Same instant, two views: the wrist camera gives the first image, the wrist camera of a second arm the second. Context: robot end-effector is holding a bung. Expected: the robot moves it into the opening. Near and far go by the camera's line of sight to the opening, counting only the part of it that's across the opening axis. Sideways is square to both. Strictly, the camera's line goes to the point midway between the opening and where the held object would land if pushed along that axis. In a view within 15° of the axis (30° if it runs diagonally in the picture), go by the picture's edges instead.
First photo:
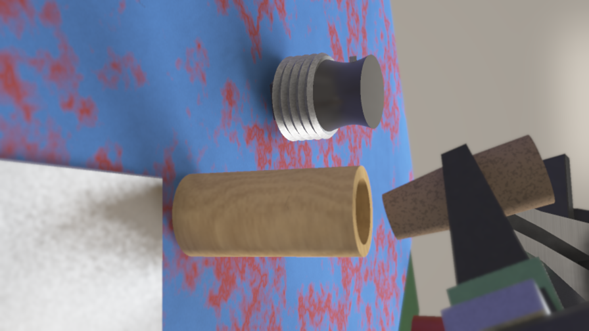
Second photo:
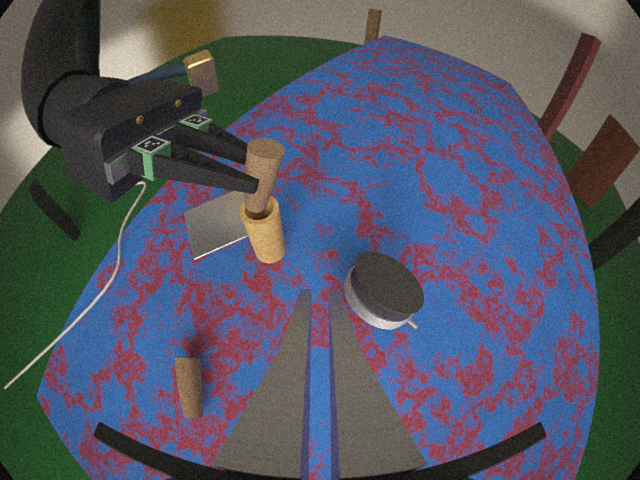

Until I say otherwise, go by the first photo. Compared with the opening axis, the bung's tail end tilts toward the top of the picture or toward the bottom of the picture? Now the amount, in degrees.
up, 17°
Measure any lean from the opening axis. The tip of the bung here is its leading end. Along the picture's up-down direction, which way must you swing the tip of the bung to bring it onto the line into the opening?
Upward
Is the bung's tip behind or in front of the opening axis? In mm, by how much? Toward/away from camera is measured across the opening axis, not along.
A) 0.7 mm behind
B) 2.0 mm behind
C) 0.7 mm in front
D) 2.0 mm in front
B
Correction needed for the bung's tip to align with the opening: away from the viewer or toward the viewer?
toward
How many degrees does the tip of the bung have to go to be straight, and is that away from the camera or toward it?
3°, away from the camera
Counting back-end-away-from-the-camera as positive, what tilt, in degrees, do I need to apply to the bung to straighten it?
-3 degrees
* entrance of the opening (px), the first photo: [363, 211]
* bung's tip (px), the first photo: [390, 216]
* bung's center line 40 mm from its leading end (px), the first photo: [533, 170]
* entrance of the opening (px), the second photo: [259, 208]
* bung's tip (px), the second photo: [255, 204]
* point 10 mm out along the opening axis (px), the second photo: [256, 198]
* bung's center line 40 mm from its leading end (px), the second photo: [265, 150]
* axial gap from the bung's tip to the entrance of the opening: 7.2 mm
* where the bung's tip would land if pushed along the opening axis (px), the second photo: [257, 211]
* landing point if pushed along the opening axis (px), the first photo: [365, 217]
